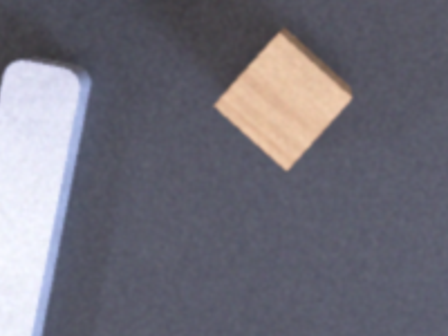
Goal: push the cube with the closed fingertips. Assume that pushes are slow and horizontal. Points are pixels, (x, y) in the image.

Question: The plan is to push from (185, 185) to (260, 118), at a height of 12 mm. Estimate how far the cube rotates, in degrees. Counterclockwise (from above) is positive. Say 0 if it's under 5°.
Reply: 0
